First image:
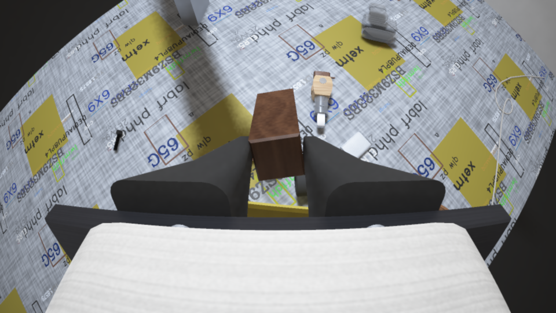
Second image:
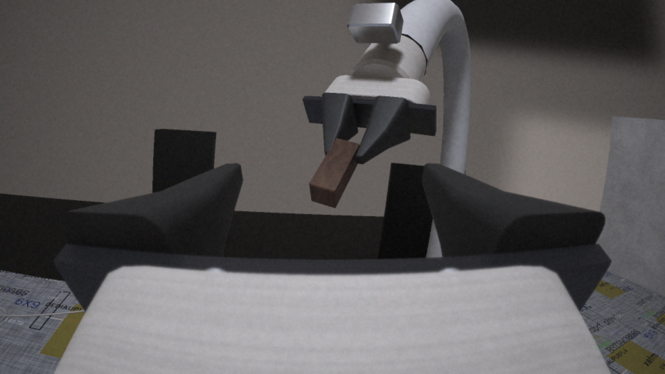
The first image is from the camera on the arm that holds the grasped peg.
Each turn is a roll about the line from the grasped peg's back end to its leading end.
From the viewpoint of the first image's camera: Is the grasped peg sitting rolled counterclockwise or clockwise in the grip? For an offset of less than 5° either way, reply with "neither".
Counterclockwise
